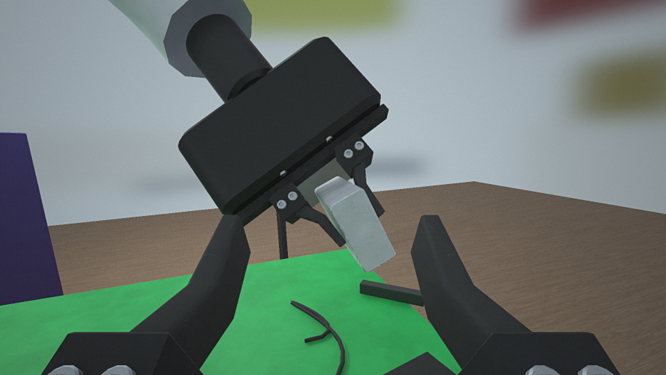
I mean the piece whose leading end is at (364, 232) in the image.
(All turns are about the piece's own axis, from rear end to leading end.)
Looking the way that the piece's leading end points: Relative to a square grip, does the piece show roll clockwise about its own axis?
no
